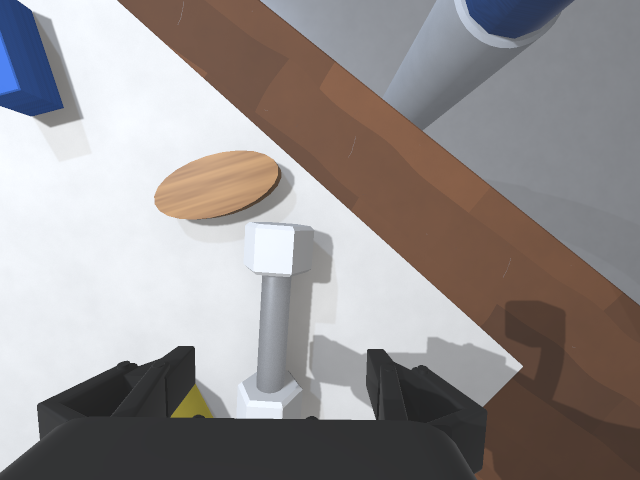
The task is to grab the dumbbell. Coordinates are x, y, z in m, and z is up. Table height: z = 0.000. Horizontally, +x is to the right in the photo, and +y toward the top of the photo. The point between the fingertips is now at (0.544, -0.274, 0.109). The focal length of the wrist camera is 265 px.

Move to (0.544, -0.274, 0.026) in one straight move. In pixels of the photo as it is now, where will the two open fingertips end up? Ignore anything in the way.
(241, 308) and (348, 309)

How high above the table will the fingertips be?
0.026 m

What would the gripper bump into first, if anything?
Nothing
